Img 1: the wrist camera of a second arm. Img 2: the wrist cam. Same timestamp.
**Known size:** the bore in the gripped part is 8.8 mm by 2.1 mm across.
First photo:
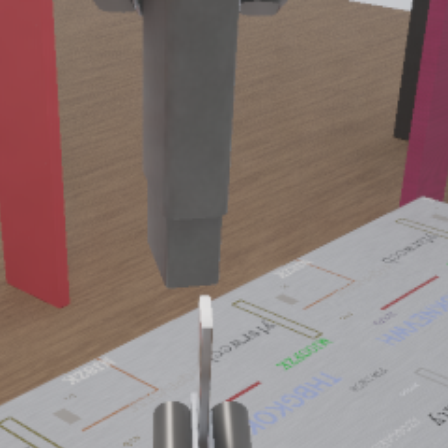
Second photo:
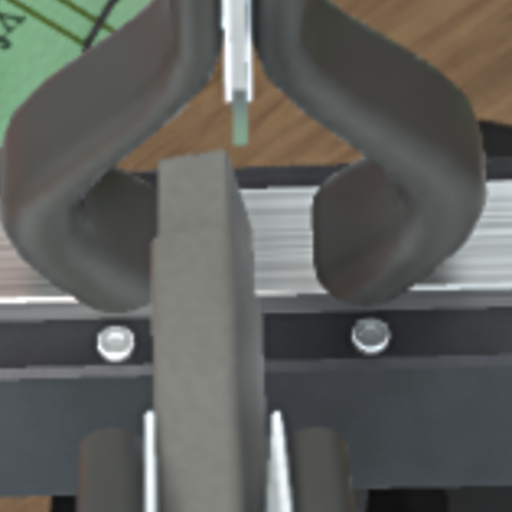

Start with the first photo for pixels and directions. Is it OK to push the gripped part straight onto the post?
No. Twist the gripped part 10.4° clockwise, as seen from its tail end. Move the gripped part 3.3 mm right and 1.7 mm away from the camera. Then slide it straight on.
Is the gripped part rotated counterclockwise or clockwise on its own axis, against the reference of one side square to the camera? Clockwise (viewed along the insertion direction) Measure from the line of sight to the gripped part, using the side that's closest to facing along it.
Counterclockwise
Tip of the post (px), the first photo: (206, 311)
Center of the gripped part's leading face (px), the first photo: (181, 262)
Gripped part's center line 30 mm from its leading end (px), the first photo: (188, 3)
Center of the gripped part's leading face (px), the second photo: (206, 195)
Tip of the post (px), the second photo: (240, 117)
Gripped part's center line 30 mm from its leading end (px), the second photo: (213, 478)
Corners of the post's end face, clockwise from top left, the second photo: (231, 89), (247, 88), (248, 144), (233, 144)
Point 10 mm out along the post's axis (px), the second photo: (242, 203)
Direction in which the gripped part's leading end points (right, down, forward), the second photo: [0.00, -0.89, 0.45]
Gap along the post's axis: 7.9 mm
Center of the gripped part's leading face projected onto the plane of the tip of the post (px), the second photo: (205, 129)
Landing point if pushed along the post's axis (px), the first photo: (180, 317)
